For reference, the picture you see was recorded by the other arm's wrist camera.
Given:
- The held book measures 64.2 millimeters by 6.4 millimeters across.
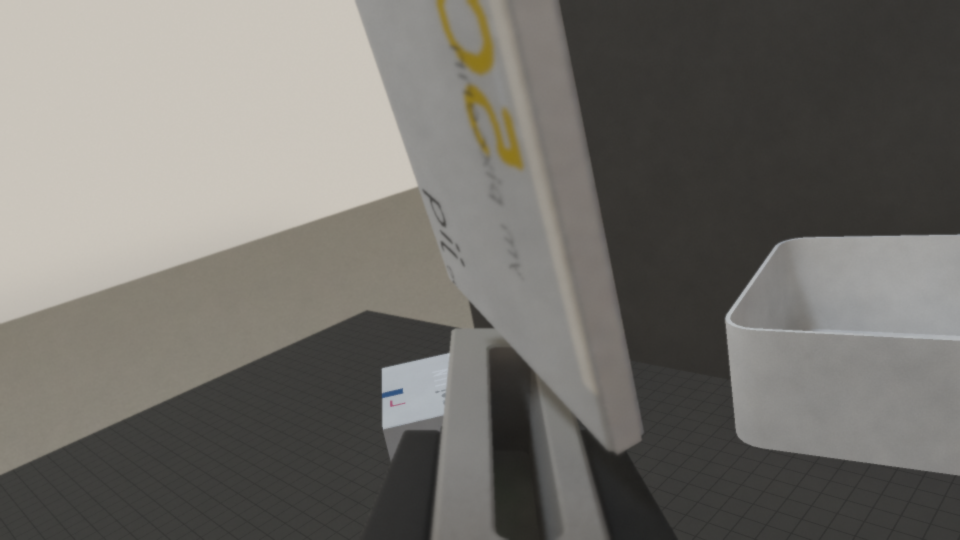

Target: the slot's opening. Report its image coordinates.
(517, 416)

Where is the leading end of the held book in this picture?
(529, 344)

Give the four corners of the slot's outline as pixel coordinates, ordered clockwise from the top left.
(488, 344), (530, 344), (566, 537), (495, 537)

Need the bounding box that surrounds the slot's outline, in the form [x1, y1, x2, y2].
[488, 344, 566, 537]

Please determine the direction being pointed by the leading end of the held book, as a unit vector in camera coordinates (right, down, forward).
[0.25, 0.82, 0.51]

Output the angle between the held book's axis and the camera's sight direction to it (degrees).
52

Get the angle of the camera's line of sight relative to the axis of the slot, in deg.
62

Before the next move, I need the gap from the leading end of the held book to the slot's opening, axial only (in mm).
10

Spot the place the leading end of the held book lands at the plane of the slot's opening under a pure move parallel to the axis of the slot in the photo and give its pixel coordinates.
(528, 395)

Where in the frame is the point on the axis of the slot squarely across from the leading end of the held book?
(518, 362)

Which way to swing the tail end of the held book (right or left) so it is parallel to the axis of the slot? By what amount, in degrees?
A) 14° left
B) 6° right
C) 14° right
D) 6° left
C

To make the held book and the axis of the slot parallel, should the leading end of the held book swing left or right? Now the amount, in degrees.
14° left

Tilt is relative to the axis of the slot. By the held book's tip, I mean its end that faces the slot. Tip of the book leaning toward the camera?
No

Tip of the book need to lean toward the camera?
Yes

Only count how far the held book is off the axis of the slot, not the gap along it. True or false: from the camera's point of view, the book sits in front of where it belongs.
False

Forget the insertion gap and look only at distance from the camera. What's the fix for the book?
Move it toward the camera.

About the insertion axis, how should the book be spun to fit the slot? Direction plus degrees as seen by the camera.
CW 23°

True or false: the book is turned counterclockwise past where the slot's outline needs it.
True
